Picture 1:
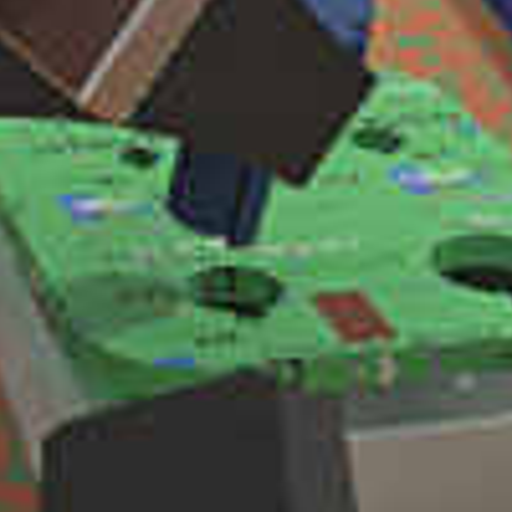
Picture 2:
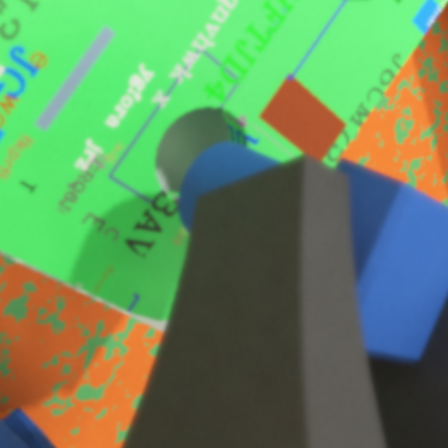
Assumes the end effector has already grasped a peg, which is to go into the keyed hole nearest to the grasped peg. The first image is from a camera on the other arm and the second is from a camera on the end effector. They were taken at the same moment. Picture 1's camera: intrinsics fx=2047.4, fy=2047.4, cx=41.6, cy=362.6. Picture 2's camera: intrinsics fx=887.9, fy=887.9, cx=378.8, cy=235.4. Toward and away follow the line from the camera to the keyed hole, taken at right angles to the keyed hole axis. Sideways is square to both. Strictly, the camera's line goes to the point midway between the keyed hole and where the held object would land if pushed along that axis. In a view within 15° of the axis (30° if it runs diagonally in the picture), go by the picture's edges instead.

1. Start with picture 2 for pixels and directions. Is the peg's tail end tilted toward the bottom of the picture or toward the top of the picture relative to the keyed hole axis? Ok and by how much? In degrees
Up, 7°
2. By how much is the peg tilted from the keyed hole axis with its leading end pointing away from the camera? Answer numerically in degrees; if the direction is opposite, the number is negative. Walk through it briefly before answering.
If it were straight, the peg would be seen about 36° from end-on
It's seen about 48° from end-on
Its tail end leans 48 - 36 = 12° further from the camera, so its leading end points nearer to the camera
Answer: -12
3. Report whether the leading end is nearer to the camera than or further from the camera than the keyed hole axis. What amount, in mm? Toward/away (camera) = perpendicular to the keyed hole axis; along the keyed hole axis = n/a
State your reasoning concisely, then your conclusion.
Picture 2: leading end at (218, 191), keyed hole at (203, 157)
Picture 1: leading end at (213, 210), keyed hole at (232, 288)
Let g be the gap along the axis, d the offset away from picture 2's camera, and s the offset downward in picture 2
s ≈ 2.7 mm
In picture 2 it looks 4.1 mm out along the axis: 0.56 g + 0.83 d - 0.02 s = 4.1
In picture 1 it looks 10.6 mm out along the axis: 0.9 g - 0.41 d - 0.16 s = 10.6
Solving: g = 11.1 mm, d = -2.5 mm
Answer: Nearer, 2.5 mm
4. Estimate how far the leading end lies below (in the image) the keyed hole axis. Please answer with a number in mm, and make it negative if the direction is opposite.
+2.7
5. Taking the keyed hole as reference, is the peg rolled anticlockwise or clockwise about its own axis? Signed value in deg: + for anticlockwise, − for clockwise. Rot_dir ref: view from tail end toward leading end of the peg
+10
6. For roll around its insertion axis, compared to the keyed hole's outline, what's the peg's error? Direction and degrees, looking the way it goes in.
Counterclockwise 10°
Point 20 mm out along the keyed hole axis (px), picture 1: (241, 157)
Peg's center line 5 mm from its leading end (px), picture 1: (221, 180)
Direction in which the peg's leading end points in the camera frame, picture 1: [-0.18, 0.78, 0.60]
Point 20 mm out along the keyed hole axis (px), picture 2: (277, 205)
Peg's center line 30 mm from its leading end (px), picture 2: (394, 274)
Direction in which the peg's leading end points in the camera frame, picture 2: [-0.78, -0.35, 0.53]
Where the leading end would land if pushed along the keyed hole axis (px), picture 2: (179, 164)
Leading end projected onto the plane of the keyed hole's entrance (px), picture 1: (208, 282)
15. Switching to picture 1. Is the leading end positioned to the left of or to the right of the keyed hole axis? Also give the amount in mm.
Left, 3.4 mm
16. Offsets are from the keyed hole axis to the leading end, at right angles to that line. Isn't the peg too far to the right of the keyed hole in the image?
No
